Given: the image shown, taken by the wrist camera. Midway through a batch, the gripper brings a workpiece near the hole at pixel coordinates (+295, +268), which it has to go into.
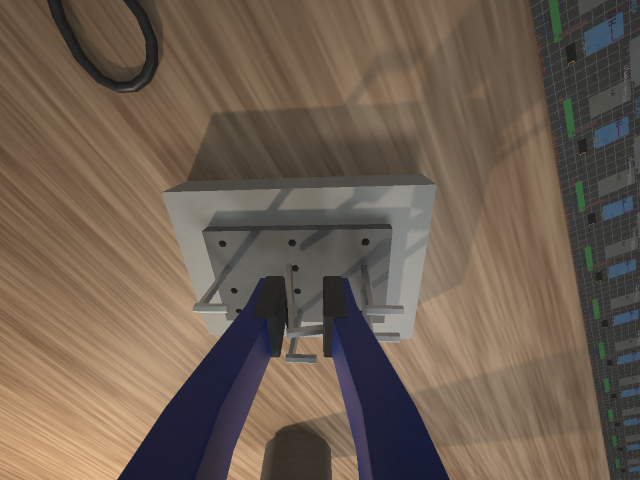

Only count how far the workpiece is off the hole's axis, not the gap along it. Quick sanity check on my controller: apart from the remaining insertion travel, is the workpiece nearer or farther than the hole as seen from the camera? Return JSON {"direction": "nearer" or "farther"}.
{"direction": "nearer"}
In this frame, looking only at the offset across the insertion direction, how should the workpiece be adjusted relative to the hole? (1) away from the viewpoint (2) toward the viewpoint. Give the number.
1
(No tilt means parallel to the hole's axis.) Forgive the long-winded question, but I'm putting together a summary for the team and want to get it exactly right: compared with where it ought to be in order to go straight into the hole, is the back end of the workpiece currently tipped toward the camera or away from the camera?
Away
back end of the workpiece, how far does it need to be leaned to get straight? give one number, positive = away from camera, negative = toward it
-12°
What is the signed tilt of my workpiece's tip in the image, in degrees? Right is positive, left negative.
-16°
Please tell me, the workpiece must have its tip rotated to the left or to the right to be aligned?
To the right.
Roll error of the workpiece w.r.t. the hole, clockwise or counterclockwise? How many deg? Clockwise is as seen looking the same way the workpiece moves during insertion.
Hard to tell from this view: probably between 19° clockwise and 18° counterclockwise. A closer look or another angle would help.
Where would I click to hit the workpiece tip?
x=287, y=265
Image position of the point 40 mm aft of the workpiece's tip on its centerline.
x=291, y=331
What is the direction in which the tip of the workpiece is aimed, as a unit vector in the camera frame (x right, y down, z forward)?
[-0.14, -0.67, 0.73]
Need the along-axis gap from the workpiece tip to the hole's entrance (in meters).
0.0061 m
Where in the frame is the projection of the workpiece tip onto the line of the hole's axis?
x=293, y=274
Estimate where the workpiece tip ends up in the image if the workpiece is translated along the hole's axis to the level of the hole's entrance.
x=289, y=259
